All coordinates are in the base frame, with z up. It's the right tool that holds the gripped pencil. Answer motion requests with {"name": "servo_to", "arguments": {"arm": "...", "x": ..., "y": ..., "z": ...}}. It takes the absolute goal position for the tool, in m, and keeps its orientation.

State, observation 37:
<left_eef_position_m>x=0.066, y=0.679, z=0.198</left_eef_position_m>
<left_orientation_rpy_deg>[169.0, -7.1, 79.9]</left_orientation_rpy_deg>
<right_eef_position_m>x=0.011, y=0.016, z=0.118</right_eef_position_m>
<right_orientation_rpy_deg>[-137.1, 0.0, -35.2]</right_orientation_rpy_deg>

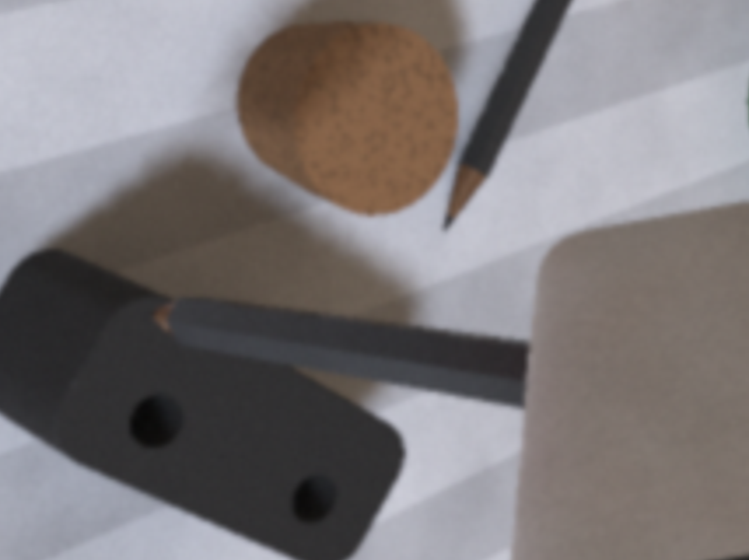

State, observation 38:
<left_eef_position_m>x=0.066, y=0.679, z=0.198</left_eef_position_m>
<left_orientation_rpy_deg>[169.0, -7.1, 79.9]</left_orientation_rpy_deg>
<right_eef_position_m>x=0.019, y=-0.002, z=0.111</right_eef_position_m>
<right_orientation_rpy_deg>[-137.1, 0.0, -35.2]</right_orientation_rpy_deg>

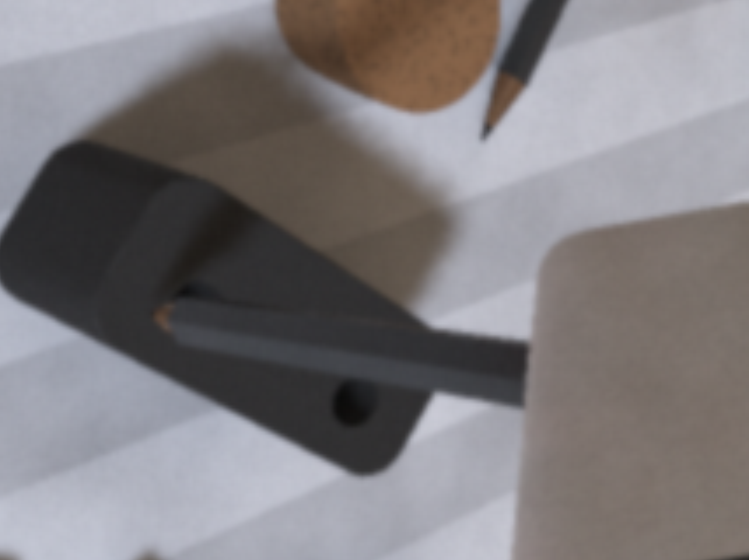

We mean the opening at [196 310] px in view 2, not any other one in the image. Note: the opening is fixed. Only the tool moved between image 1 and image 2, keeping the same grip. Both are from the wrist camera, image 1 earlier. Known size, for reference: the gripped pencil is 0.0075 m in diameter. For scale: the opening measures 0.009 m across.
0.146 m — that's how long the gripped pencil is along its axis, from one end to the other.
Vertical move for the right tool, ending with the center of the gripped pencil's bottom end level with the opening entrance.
{"name": "servo_to", "arguments": {"arm": "right", "x": 0.019, "y": -0.002, "z": 0.108}}
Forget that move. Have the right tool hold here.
{"name": "servo_to", "arguments": {"arm": "right", "x": 0.019, "y": -0.002, "z": 0.111}}
